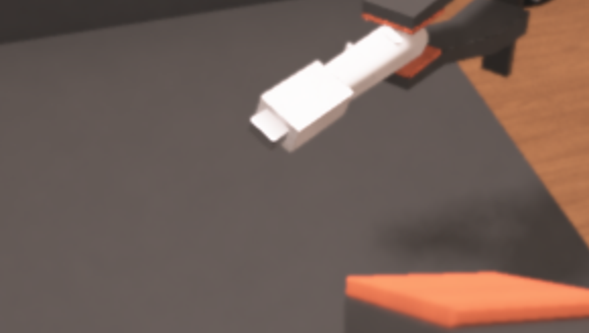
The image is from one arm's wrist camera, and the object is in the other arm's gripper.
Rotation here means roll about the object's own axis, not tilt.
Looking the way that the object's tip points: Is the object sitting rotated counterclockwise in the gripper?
Yes

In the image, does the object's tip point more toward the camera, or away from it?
Toward

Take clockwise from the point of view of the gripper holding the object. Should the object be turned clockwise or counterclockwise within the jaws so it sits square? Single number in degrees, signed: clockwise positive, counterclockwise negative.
21.0

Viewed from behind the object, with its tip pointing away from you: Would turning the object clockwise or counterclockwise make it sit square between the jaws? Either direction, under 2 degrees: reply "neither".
Clockwise
